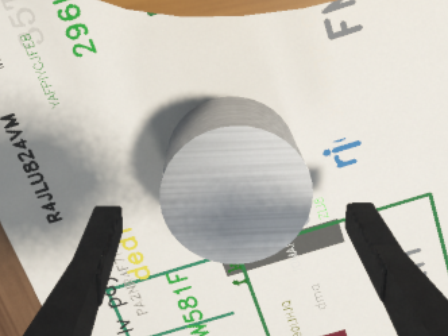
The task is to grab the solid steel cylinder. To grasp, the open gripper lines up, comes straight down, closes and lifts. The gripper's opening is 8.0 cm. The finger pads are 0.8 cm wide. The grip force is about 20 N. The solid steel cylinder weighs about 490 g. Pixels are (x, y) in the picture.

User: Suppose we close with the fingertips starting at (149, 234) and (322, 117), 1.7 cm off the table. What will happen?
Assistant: It's held firmly, and lifts cleanly.
